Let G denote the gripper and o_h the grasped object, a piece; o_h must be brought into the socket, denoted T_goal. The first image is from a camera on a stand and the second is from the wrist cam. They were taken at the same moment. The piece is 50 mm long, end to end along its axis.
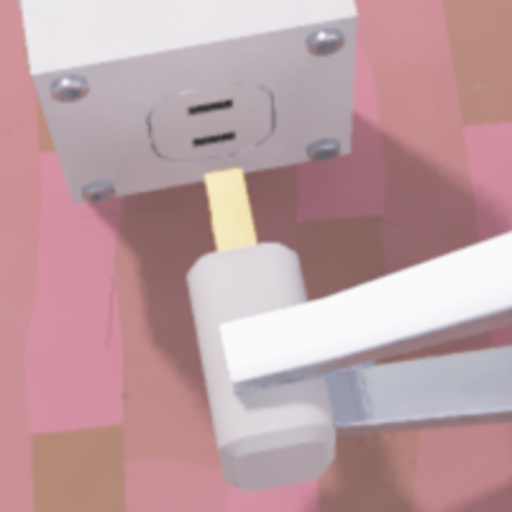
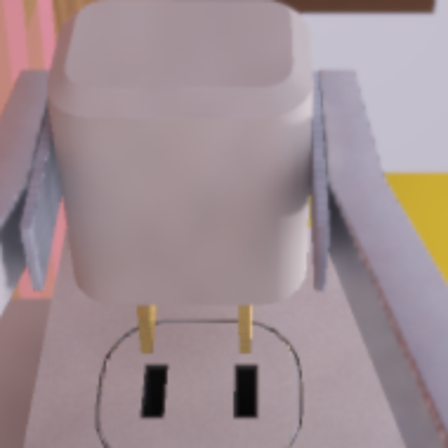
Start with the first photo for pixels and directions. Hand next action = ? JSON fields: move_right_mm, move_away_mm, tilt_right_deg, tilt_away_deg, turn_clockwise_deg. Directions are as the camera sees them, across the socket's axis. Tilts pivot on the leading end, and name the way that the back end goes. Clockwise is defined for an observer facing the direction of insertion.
{"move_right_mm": 0.1, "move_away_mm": 0.0, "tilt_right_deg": 0, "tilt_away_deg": 0, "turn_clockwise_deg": 0}
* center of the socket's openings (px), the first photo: (212, 123)
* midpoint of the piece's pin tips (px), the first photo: (224, 186)
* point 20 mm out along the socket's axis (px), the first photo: (232, 224)
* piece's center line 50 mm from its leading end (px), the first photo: (280, 464)
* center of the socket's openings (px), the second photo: (200, 391)
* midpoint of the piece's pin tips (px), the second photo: (197, 334)
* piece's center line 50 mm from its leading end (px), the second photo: (181, 44)
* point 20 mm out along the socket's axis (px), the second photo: (195, 299)
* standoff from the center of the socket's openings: 13 mm
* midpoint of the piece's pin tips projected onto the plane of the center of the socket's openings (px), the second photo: (200, 390)
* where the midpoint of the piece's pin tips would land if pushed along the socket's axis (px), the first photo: (212, 123)
